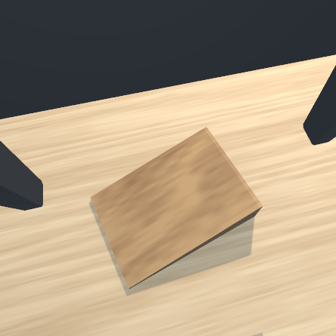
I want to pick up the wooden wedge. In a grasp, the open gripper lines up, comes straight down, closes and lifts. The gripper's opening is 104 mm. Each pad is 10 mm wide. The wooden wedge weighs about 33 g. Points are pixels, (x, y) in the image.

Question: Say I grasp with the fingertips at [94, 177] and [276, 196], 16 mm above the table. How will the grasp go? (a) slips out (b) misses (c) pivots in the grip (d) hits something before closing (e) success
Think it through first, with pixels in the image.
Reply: Way in: clear.
The fingers overlap it by 4 mm from their tips.
They meet a corner or a slope.
That's too steep for friction to hold.
Answer: a
